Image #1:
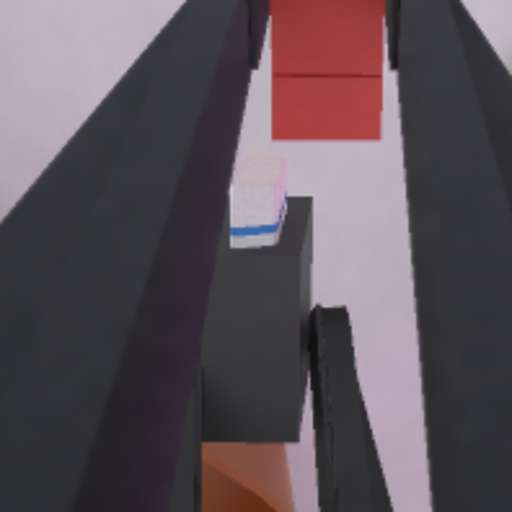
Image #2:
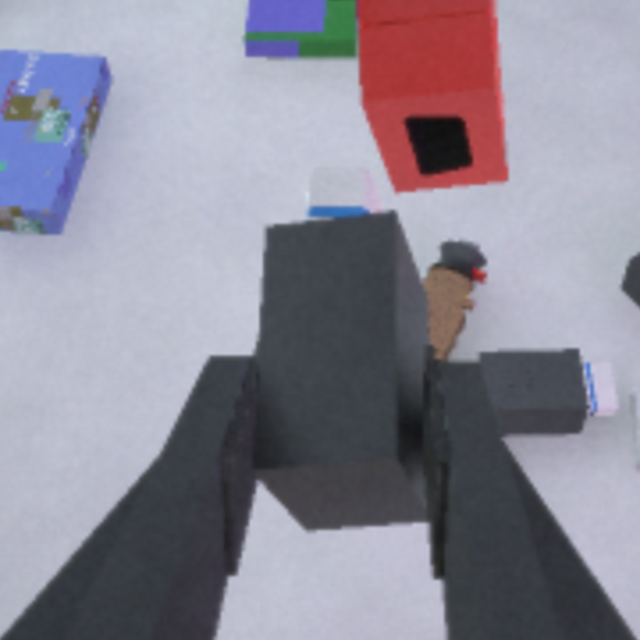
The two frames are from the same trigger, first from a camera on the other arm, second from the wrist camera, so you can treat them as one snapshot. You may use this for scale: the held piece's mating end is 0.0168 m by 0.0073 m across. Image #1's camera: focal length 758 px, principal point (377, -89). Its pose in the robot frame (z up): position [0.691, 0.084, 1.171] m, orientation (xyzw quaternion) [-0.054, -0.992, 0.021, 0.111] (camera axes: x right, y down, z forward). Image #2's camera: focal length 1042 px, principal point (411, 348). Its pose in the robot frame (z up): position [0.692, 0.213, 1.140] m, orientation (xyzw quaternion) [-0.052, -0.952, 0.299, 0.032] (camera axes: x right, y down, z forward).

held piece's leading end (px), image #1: (261, 167)
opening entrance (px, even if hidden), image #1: (329, 98)
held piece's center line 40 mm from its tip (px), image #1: (260, 395)
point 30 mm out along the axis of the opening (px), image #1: (328, 247)
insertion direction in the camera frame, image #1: [0.02, -0.97, -0.26]
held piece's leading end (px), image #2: (353, 201)
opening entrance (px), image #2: (440, 145)
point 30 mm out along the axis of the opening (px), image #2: (451, 357)
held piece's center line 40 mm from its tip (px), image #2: (347, 496)
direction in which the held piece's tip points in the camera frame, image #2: [-0.01, -0.88, 0.47]
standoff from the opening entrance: 9.7 mm
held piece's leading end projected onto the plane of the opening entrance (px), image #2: (351, 134)
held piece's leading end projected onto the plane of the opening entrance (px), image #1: (260, 115)
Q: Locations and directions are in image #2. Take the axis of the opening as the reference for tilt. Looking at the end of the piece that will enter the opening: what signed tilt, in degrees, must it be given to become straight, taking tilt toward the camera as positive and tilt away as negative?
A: 11°
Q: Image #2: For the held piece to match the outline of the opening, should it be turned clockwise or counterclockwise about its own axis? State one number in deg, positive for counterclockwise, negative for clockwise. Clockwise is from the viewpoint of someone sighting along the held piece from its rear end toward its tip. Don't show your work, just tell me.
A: -2
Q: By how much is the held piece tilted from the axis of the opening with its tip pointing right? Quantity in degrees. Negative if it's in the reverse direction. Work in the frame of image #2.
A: 1
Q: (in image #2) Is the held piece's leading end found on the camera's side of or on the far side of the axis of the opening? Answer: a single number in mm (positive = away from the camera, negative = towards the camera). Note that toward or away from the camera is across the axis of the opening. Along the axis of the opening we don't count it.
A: -4.0
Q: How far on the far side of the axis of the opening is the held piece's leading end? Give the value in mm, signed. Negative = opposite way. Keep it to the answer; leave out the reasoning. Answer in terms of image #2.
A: -4.0
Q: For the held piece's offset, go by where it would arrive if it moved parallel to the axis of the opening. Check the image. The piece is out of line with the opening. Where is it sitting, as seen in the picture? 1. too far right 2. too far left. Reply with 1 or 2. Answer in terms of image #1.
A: 2
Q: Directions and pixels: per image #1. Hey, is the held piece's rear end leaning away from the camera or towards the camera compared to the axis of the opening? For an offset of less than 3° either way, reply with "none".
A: towards
